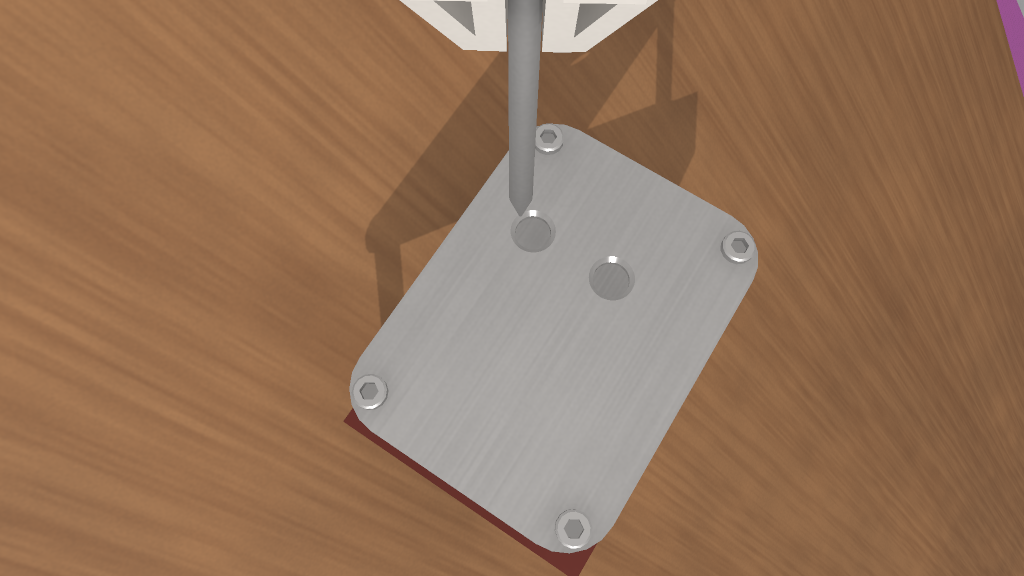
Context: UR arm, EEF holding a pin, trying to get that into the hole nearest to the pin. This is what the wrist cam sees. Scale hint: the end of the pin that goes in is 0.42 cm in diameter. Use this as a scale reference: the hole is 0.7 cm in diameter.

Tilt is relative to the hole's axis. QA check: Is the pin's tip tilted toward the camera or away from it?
The tip is tilted 7.9° toward the camera.

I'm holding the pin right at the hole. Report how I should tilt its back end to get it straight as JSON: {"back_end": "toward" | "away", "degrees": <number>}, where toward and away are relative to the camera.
{"back_end": "toward", "degrees": 7.9}

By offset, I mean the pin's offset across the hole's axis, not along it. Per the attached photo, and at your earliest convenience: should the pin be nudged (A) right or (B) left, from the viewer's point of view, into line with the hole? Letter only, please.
A

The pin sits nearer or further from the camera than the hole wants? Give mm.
Further, 0.9 mm.

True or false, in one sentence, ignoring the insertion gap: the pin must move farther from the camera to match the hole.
False, it must not move farther from the camera.

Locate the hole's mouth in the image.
[533, 231]

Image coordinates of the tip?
[520, 215]

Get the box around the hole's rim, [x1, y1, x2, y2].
[515, 214, 551, 248]

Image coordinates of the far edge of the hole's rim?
[533, 214]

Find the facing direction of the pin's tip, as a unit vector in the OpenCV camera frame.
[0.00, 0.42, 0.91]

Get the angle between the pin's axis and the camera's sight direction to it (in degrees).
30.8°

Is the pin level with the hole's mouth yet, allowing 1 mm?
no

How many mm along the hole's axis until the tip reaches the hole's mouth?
5.5 mm

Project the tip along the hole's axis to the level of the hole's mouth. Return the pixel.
[520, 226]
